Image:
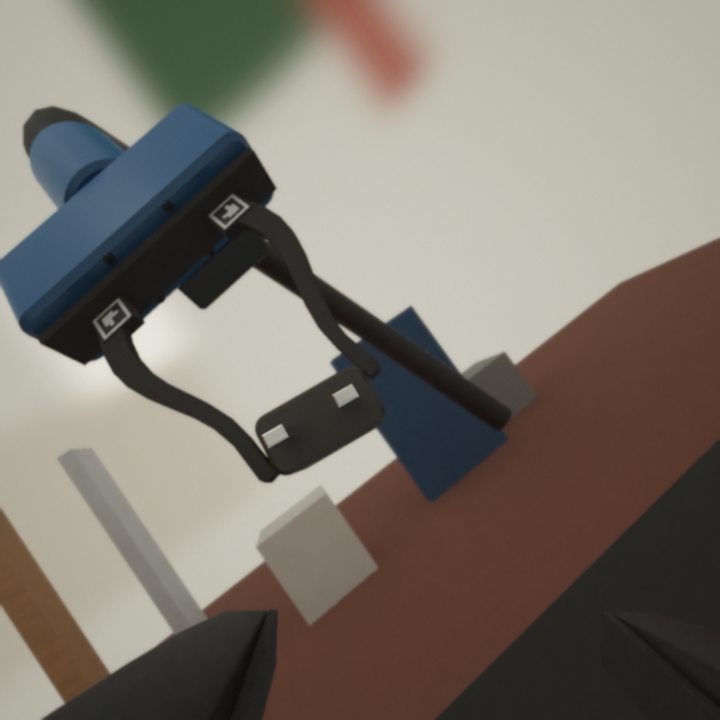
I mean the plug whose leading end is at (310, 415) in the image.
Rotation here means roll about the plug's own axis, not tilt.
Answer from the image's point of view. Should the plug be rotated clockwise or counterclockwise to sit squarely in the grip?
counterclockwise
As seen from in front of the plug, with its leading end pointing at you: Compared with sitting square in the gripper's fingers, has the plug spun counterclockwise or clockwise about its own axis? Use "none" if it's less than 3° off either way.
clockwise
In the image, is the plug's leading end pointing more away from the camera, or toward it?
toward
